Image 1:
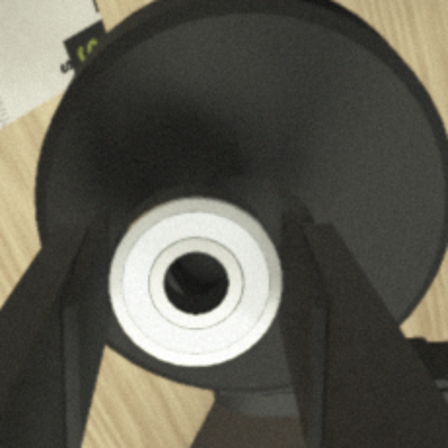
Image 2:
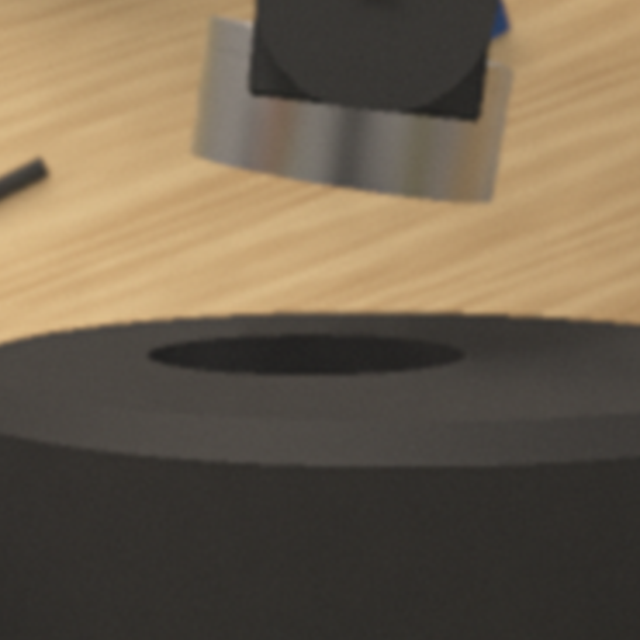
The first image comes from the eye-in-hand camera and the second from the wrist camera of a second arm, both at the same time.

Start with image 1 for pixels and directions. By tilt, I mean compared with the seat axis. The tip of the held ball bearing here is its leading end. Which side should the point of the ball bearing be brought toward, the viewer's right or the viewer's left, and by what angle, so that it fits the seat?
The viewer's right, 2°
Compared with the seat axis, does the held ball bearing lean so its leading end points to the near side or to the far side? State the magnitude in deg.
9 degrees to the far side
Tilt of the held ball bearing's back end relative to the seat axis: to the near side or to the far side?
Near side
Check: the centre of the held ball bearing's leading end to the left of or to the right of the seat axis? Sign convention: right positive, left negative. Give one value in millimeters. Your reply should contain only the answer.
-7.9
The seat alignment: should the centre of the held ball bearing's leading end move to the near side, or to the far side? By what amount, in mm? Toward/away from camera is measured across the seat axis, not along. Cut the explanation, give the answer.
3.1 mm to the far side
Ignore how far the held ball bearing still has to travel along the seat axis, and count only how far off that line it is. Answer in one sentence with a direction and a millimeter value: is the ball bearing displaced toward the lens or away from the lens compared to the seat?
It is displaced 3.1 mm toward the lens.
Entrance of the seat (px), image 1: [242, 248]
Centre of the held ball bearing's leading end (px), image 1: [193, 265]
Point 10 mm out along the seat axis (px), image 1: [244, 272]
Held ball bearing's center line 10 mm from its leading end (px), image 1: [195, 281]
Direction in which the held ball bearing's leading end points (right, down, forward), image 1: [-0.04, -0.23, 0.97]
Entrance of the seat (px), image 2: [307, 353]
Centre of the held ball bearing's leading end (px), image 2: [341, 176]
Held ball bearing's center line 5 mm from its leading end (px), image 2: [351, 115]
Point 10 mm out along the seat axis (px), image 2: [306, 226]
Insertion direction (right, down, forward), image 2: [0.00, 0.98, 0.19]
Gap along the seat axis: 13.6 mm
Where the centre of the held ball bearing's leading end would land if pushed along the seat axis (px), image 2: [341, 341]
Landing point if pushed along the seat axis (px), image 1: [194, 233]
